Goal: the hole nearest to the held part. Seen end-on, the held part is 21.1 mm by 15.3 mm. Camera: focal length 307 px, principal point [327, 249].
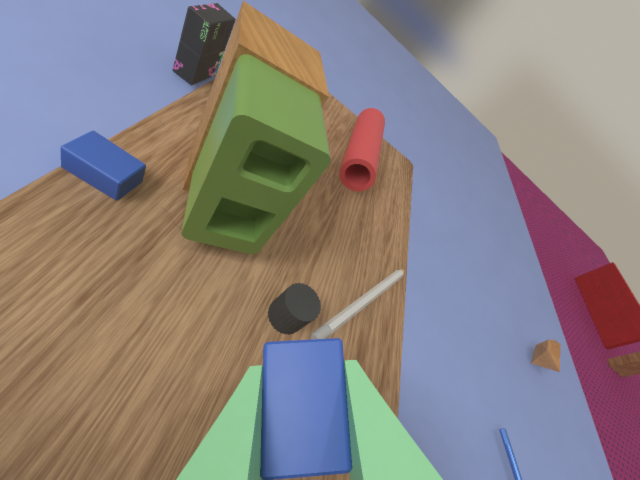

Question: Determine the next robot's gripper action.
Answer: Tilt the held part's tail end 2° right and 9° to the near side, pivoting on its leading end. Twist it 32° clockwise, as seen from its tail end. Move the held part 7.1 mm left and 1.8 mm to the far side. Then push it straight in.
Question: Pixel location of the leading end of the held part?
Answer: [303, 343]
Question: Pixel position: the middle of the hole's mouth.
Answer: [274, 168]
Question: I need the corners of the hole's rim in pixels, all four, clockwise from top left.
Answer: [257, 142], [308, 164], [289, 190], [240, 172]
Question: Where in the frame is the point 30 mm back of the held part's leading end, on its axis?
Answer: [307, 469]
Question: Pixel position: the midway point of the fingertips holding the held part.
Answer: [304, 377]
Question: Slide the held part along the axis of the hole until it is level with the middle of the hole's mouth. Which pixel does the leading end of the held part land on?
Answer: [291, 165]
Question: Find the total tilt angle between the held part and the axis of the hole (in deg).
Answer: 9°
